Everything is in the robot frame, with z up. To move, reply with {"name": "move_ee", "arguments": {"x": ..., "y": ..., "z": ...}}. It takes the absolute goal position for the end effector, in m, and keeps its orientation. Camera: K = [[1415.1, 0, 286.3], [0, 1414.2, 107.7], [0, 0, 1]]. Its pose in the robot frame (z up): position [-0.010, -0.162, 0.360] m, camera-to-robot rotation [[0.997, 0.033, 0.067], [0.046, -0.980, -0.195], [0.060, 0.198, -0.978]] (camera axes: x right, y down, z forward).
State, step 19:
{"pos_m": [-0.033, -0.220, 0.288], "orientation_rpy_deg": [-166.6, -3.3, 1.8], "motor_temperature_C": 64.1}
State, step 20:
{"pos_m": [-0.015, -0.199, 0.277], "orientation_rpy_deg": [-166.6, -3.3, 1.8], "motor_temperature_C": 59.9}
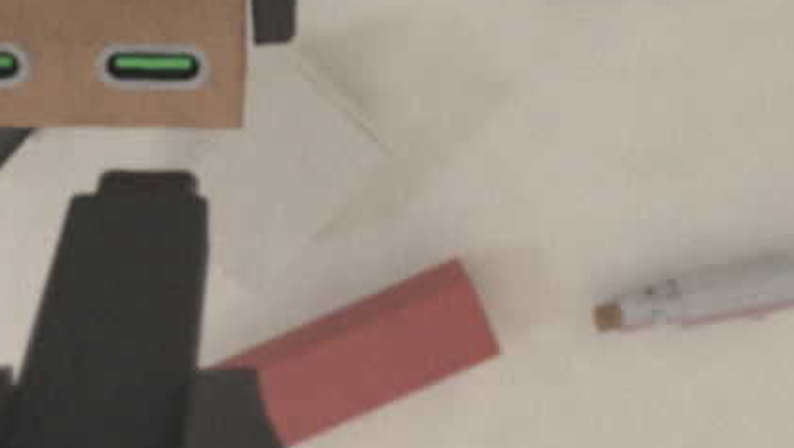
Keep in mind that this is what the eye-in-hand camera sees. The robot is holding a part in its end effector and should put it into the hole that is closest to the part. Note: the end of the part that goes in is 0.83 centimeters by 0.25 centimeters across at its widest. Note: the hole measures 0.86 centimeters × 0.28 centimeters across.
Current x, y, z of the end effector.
[-0.015, -0.199, 0.277]
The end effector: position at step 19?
[-0.033, -0.220, 0.288]
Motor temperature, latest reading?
59.9 C
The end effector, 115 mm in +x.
{"name": "move_ee", "arguments": {"x": 0.100, "y": -0.199, "z": 0.277}}
